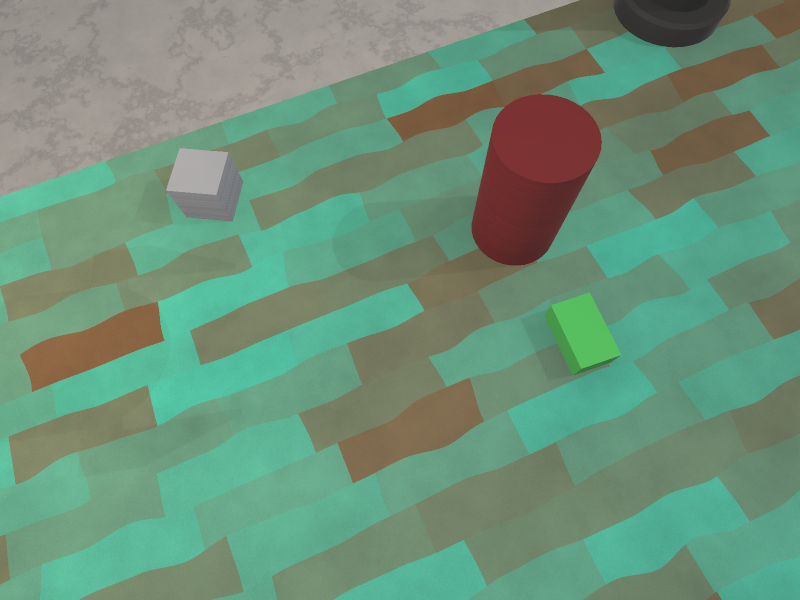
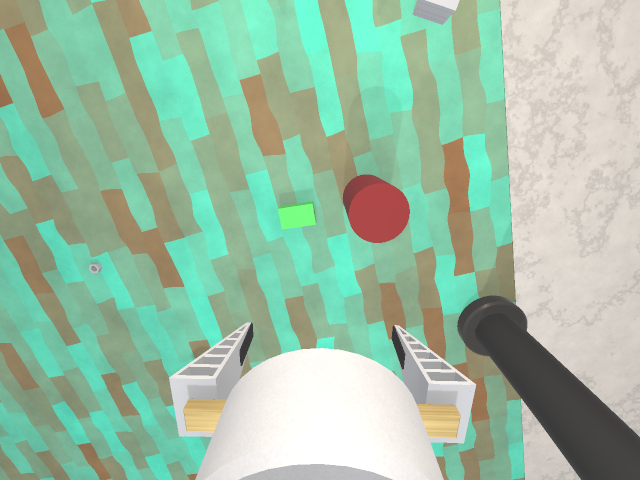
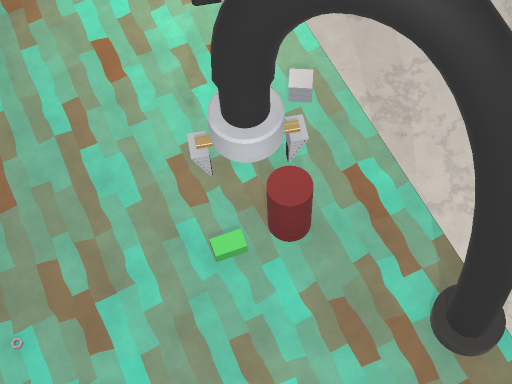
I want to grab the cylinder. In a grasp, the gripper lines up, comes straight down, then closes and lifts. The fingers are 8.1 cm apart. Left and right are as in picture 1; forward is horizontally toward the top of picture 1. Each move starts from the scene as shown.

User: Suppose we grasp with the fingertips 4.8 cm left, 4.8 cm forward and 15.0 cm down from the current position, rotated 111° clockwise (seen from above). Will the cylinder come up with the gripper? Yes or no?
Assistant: Yes

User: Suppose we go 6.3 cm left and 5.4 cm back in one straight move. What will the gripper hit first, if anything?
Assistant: Nothing

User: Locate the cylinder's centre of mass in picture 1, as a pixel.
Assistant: (527, 189)

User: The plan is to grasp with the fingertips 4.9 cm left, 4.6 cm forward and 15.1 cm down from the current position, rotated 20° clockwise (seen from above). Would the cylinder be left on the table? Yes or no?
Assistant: No

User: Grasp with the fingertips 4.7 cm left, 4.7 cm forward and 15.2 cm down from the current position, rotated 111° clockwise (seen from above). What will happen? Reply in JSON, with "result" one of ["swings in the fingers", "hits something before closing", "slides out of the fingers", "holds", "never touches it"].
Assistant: {"result": "holds"}

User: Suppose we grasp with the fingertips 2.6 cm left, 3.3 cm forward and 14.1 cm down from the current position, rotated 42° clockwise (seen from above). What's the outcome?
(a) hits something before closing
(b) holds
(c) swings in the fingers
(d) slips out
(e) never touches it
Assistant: d

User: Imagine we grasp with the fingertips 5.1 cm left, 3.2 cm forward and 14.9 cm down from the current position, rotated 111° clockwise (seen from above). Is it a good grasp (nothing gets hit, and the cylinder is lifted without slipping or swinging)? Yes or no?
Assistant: Yes

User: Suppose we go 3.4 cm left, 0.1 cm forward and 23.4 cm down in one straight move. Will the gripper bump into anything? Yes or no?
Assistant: Yes

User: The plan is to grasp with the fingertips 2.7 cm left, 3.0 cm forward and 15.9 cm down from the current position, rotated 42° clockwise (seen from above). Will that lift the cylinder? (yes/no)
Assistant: no

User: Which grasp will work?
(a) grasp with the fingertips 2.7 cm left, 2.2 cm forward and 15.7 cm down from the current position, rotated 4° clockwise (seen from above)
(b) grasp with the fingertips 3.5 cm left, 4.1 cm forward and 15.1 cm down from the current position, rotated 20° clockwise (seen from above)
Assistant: (b)

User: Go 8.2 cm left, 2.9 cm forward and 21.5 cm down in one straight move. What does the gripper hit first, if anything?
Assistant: The cylinder

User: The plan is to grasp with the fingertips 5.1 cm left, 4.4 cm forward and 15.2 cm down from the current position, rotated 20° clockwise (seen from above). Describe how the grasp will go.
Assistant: It's held firmly, and lifts cleanly.
